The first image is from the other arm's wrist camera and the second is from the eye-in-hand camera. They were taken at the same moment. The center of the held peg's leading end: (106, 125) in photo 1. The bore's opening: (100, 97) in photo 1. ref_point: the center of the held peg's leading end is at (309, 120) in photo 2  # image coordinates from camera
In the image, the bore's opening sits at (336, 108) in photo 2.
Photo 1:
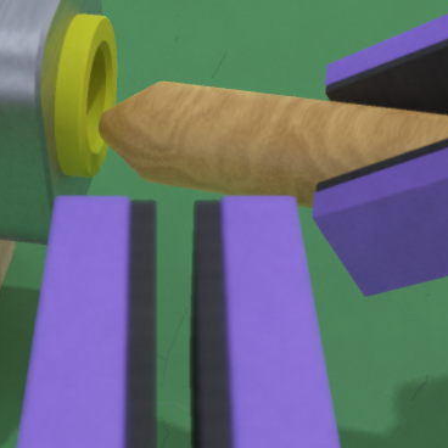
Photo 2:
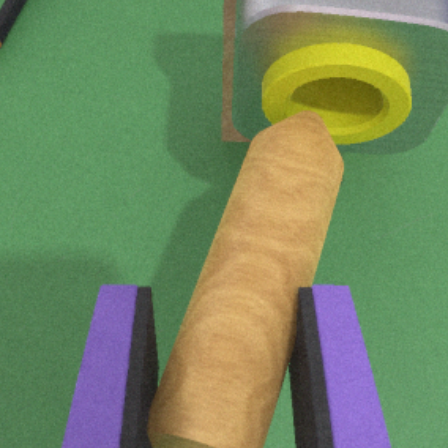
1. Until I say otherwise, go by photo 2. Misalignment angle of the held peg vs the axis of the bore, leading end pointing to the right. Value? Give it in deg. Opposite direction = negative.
+13
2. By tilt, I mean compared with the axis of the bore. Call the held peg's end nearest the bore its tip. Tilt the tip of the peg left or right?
Left
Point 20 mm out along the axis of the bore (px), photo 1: (212, 108)
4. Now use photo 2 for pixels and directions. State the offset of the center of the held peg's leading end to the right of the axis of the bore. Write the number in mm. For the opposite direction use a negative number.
-5.1
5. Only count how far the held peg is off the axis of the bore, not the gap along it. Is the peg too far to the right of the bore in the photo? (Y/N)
N
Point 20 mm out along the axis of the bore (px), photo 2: (339, 203)
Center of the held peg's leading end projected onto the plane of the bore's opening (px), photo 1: (94, 123)
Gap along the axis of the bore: 2.1 mm
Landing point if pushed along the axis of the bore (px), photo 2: (309, 111)
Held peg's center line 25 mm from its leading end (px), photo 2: (275, 224)
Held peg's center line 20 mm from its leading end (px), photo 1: (209, 139)
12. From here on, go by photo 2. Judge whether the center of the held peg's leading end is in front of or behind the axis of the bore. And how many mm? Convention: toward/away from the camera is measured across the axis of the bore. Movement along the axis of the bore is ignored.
1.0 mm behind
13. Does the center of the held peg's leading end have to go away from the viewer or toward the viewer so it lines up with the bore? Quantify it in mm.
1.0 mm toward
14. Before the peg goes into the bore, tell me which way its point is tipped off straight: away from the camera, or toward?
Away
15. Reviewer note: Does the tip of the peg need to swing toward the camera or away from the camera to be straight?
The tip needs to swing 12° toward the camera.
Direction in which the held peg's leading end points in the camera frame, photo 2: [0.30, -0.89, 0.35]
